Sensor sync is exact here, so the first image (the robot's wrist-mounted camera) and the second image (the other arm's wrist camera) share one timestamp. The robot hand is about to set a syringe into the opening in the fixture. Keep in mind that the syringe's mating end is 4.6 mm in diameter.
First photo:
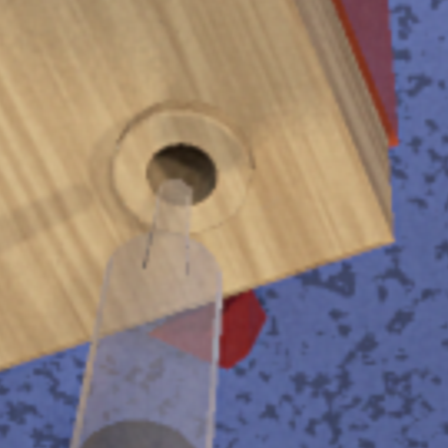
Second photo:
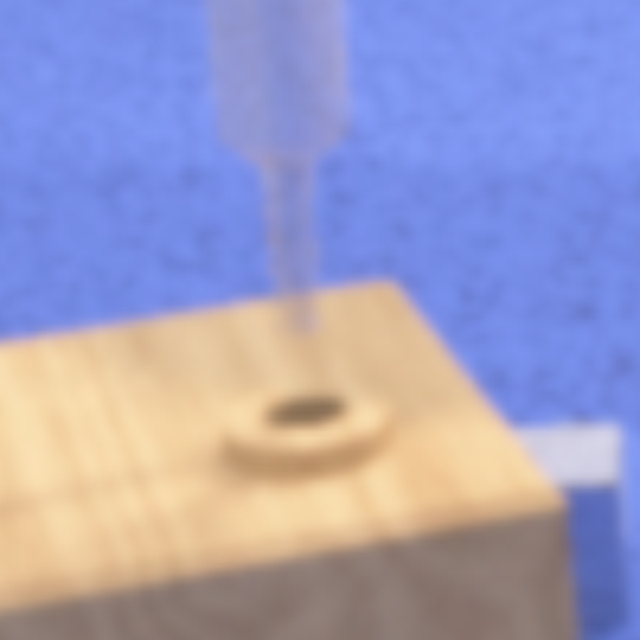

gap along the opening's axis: 7.8 mm
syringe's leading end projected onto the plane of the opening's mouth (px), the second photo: (307,405)
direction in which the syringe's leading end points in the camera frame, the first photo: [-0.02, -0.44, 0.90]
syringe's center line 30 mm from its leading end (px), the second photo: (275,16)
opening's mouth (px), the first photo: (181,175)
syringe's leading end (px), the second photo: (299,328)
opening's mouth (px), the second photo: (304,412)
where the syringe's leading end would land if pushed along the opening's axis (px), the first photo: (181,162)
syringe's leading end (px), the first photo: (174,193)
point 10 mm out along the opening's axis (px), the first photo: (173,216)
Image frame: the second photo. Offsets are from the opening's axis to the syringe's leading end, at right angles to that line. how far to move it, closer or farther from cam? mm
closer, 1.7 mm
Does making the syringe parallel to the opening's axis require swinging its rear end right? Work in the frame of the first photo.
no
